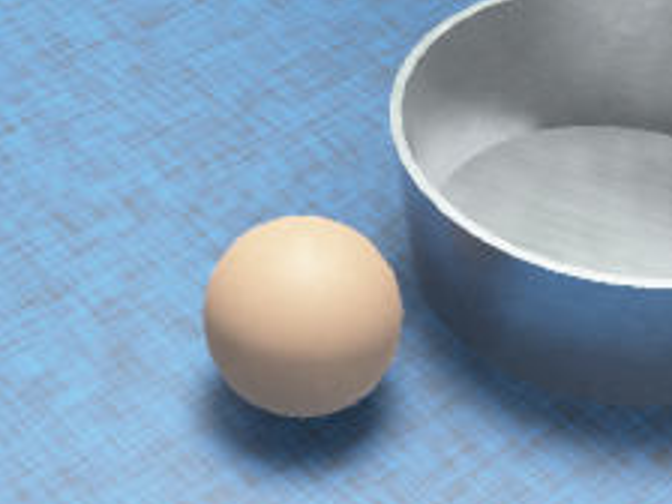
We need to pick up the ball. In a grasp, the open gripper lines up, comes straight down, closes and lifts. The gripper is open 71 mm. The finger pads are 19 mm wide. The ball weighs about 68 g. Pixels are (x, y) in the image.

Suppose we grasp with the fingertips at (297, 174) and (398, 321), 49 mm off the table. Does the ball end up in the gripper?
No.
